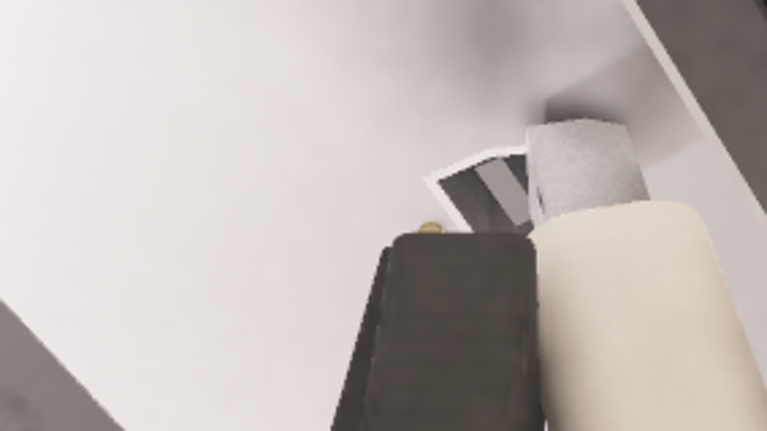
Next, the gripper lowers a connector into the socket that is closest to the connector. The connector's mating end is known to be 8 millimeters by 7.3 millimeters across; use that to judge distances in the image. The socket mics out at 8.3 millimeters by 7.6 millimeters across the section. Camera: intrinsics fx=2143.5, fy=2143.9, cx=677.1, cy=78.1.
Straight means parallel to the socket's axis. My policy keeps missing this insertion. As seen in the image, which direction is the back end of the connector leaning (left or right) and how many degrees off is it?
Right, 9 degrees
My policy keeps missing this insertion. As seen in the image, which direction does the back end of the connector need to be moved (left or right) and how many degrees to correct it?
Left, 9 degrees
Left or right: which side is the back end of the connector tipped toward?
Right
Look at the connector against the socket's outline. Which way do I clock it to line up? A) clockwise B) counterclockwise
B
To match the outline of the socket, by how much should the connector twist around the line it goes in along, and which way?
Anticlockwise, 26°.
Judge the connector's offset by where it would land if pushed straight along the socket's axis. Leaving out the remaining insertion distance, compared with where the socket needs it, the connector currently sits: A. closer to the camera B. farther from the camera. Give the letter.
A
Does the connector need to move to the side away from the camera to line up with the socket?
Yes
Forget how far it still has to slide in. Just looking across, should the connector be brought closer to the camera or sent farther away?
farther away
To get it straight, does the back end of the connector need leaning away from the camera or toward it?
Toward the camera
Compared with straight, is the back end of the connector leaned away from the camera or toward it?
Away from the camera
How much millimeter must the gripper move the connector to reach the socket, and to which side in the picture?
5.1 mm to the left
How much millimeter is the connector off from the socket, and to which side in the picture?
5.1 mm to the right
